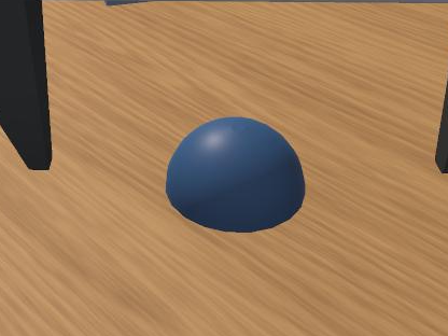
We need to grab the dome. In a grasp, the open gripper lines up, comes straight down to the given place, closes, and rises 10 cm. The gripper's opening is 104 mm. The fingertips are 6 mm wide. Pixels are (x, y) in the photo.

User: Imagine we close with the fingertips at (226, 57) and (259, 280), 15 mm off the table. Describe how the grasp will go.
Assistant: It slips out of the fingers as they lift.
